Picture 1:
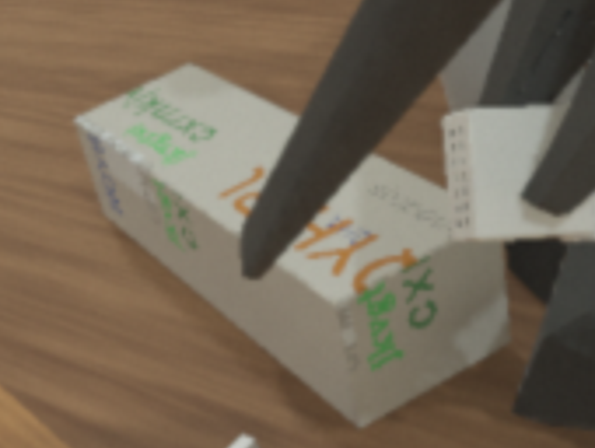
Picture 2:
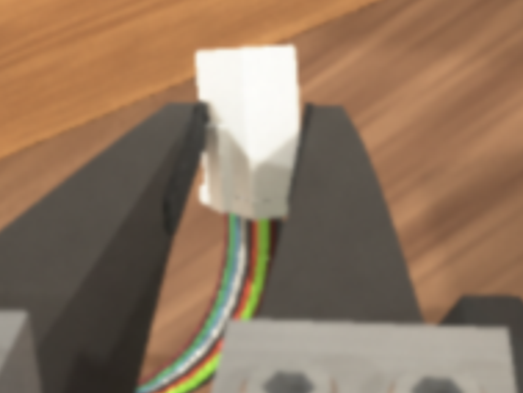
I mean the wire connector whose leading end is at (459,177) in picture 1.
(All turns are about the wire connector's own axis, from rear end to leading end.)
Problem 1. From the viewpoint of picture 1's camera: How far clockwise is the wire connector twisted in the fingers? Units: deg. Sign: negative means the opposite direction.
-28
